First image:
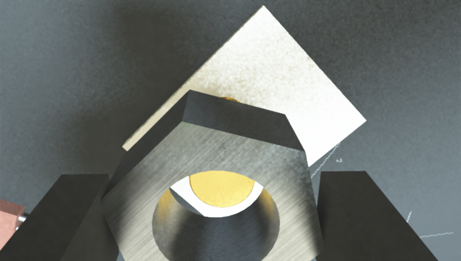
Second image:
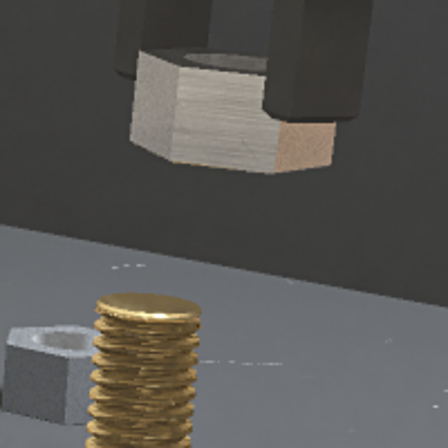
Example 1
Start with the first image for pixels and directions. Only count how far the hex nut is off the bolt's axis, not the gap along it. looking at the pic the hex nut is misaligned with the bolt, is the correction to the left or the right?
to the right
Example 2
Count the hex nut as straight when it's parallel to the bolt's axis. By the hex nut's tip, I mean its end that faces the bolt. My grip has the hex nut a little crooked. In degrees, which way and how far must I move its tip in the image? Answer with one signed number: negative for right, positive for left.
-2°
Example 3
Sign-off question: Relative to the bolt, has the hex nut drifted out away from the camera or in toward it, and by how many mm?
In toward the camera, 19.8 mm
